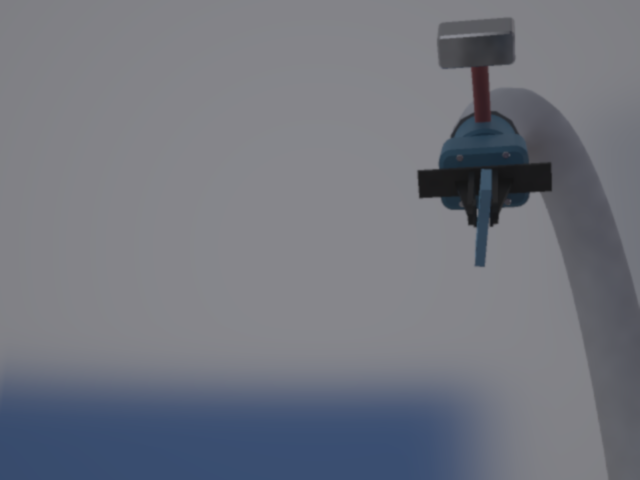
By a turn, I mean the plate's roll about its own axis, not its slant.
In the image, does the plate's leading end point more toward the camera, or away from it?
toward

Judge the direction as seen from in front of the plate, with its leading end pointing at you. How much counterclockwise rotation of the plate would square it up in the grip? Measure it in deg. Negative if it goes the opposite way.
+7
